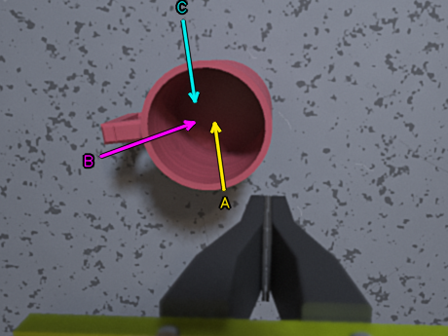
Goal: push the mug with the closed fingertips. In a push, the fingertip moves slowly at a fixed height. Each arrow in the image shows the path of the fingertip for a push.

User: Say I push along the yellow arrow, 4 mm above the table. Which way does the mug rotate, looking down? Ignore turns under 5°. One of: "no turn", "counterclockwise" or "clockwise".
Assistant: no turn
